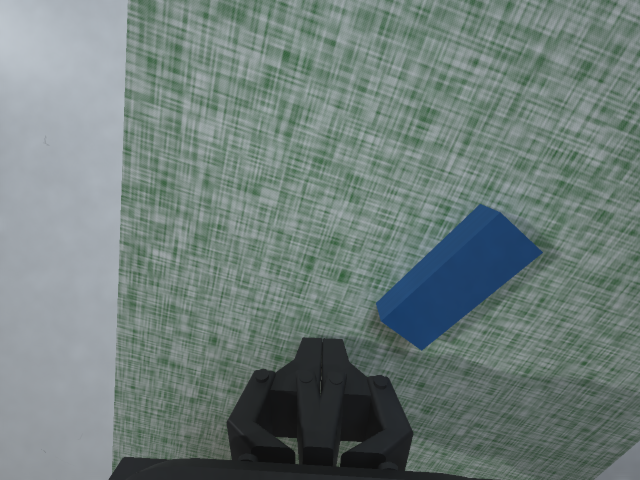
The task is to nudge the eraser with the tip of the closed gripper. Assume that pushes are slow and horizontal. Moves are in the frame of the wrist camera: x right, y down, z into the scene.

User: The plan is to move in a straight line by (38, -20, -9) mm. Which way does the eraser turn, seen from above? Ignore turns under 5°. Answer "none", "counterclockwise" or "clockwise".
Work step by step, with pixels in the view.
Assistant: The push goes from (321, 359) to (414, 321).
In the view, it goes mostly right.
The center of mass is at (449, 280).
The push's line passes below the center of mass.
Pushing right, below the center of mass, turns it counterclockwise.
Answer: counterclockwise
